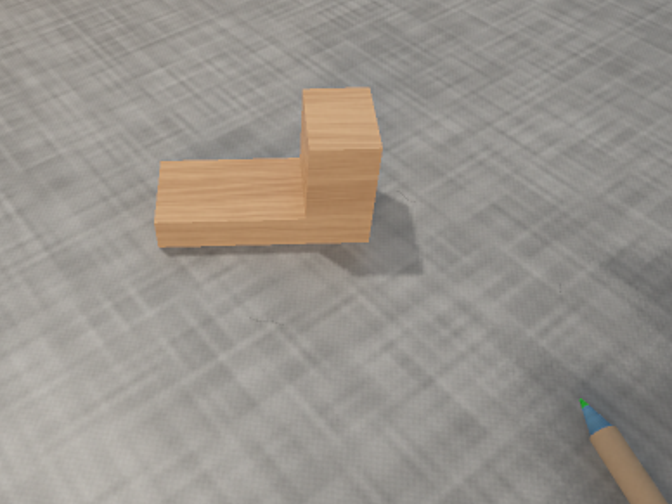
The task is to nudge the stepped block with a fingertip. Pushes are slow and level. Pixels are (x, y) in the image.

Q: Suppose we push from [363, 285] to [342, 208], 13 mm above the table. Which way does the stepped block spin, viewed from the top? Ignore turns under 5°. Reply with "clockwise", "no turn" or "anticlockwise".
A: anticlockwise
